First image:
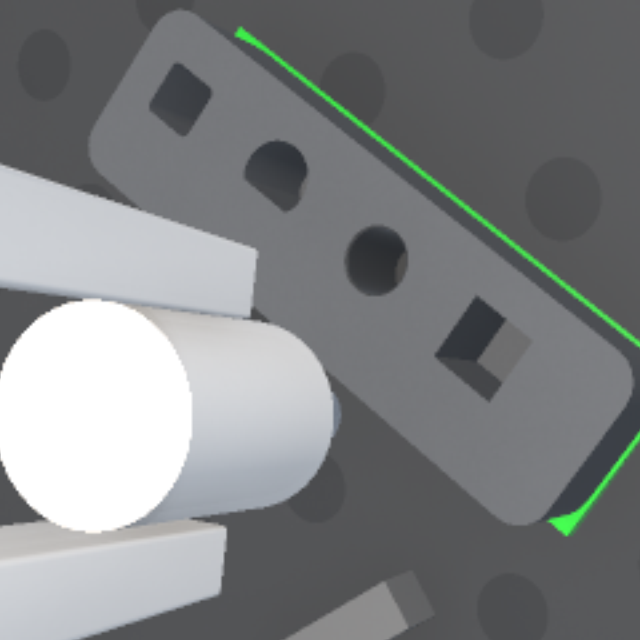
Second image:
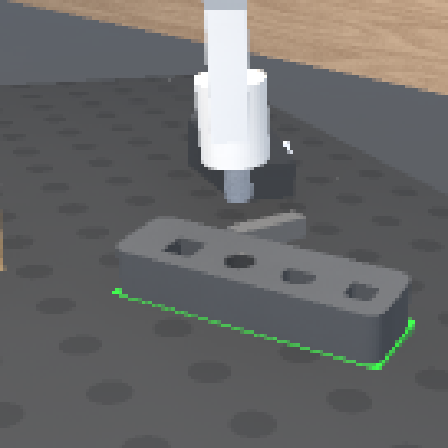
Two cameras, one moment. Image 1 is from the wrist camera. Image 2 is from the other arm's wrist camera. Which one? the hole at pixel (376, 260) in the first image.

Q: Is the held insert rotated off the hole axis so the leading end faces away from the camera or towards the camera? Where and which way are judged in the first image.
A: Away
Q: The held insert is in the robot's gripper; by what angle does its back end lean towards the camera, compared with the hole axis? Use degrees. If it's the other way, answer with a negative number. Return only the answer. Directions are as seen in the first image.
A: 2
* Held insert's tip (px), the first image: (312, 414)
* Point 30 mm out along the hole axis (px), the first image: (236, 223)
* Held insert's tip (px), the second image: (238, 198)
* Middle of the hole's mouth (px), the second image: (239, 261)
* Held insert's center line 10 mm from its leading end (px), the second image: (236, 168)
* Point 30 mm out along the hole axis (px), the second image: (237, 167)
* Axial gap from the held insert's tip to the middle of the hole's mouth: 11 mm
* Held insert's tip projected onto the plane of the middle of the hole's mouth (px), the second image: (239, 230)
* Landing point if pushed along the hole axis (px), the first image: (358, 414)
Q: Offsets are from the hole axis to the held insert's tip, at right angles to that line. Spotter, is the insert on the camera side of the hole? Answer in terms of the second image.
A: No
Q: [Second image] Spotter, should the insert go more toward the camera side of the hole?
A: Yes
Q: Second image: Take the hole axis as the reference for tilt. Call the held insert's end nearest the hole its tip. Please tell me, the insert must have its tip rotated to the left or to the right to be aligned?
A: To the left.
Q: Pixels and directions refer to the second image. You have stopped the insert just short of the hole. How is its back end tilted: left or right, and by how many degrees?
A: Left, 2°
